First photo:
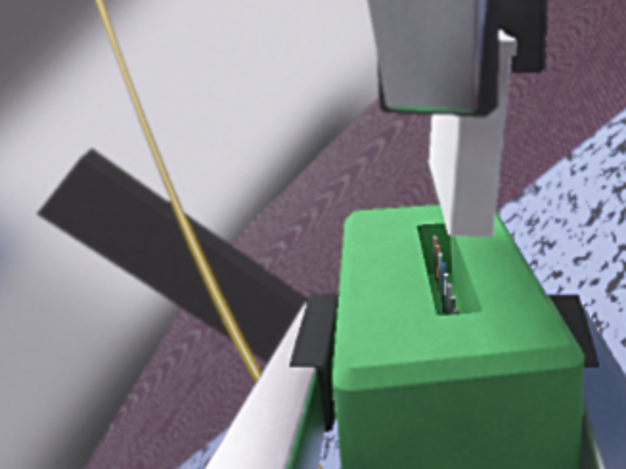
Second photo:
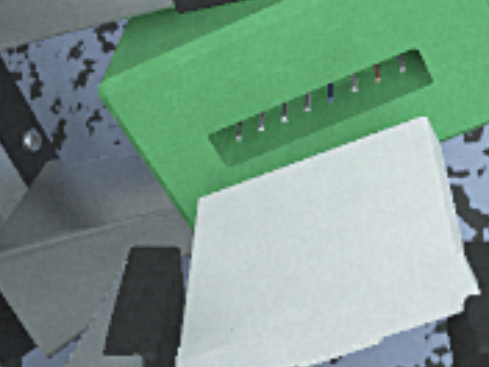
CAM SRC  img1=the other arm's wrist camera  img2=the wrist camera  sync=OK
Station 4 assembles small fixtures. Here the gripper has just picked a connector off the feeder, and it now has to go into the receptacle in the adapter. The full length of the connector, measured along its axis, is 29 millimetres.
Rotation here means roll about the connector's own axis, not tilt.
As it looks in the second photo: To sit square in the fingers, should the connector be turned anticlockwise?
no

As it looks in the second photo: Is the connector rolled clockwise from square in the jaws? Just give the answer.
no

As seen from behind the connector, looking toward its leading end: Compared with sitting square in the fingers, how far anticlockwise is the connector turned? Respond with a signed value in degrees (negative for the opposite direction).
+23.8
